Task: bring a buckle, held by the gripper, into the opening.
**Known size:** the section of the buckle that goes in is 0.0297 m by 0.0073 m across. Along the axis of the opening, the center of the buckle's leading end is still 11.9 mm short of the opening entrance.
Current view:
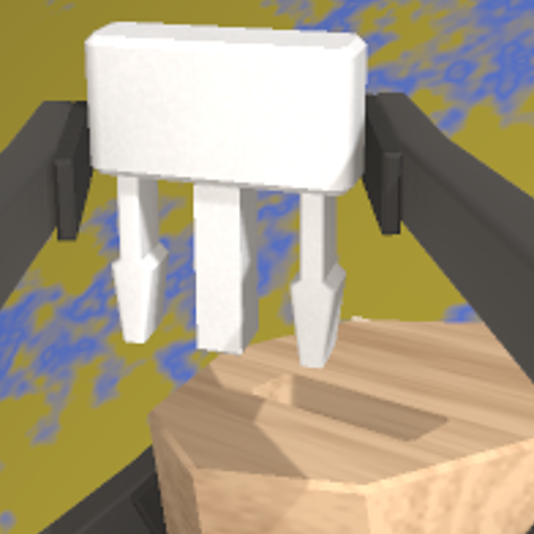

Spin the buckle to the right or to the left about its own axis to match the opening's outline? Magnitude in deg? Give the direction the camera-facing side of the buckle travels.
Left, 31.2°
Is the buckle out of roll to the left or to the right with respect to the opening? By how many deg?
Right, 31.2°
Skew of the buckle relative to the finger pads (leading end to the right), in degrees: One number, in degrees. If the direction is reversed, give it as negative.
0.0
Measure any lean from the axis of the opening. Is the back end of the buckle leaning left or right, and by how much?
Right, 7.2°
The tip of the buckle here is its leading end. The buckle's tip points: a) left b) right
a
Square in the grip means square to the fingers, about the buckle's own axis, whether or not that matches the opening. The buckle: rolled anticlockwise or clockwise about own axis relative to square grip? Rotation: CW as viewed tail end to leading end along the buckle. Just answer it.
Clockwise
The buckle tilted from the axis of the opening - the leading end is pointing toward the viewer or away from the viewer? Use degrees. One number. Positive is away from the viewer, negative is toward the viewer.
7.1
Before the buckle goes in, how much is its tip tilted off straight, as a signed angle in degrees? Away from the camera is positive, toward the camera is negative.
+7.1°
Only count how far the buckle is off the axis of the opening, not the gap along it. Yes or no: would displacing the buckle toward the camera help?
No
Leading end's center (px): [228, 342]
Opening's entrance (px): [343, 404]
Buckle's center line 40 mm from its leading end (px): [223, 40]
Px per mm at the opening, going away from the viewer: 3.0
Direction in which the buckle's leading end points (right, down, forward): [0.03, 0.95, 0.30]
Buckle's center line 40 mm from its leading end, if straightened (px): [182, 37]
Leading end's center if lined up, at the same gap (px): [332, 320]
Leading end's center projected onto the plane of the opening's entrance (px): [241, 427]
